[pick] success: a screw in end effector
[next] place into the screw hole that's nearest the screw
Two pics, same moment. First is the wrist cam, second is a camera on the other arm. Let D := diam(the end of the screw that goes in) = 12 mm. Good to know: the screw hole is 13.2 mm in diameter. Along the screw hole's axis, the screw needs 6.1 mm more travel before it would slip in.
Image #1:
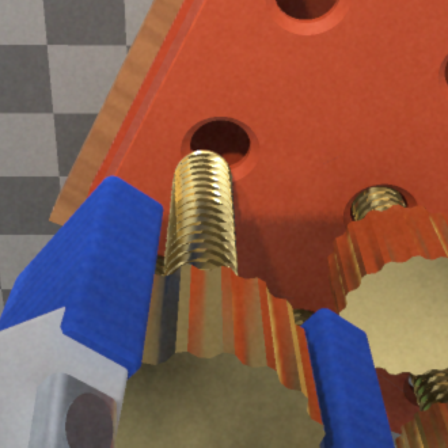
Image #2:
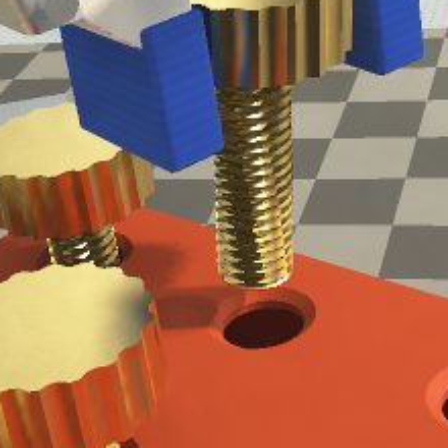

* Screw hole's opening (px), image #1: (220, 150)
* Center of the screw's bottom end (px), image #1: (202, 175)
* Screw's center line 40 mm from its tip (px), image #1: (198, 370)
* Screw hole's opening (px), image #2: (261, 316)
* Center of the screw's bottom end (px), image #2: (255, 271)
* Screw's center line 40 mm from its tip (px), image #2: (249, 37)
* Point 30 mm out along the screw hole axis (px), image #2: (234, 144)
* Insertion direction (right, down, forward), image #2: [0.14, 0.90, 0.40]
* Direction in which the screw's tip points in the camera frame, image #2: [0.03, 0.89, 0.46]
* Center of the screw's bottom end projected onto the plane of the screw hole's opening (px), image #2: (260, 303)
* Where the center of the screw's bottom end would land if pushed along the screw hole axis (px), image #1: (203, 154)
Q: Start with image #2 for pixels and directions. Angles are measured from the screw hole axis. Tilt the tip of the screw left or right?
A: Right
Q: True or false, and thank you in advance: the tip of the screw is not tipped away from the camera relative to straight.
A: False
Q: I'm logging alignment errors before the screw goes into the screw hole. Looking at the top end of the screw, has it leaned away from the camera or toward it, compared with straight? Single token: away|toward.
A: toward
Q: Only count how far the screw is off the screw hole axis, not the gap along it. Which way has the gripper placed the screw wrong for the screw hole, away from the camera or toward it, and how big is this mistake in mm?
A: Away from the camera, 4 mm.
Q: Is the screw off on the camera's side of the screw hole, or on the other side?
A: the other side
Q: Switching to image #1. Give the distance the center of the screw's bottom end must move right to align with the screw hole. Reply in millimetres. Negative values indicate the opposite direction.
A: 4
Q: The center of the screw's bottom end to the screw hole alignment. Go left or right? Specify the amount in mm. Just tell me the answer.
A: Right, 4 mm
